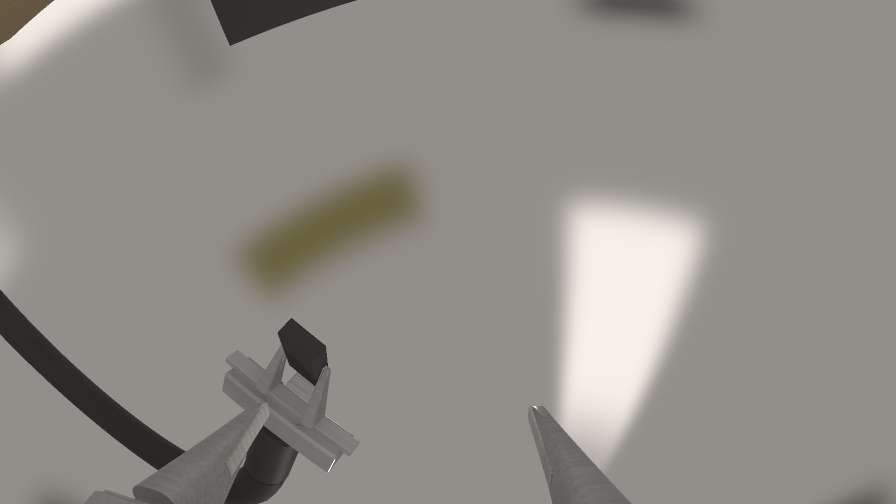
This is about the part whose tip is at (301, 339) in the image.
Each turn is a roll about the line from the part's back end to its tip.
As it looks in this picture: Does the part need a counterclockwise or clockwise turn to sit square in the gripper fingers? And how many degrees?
counterclockwise, 3°
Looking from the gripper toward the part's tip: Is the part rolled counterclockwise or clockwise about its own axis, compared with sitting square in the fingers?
counterclockwise
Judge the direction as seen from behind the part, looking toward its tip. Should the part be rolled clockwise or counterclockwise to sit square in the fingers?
clockwise
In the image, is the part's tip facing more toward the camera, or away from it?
toward
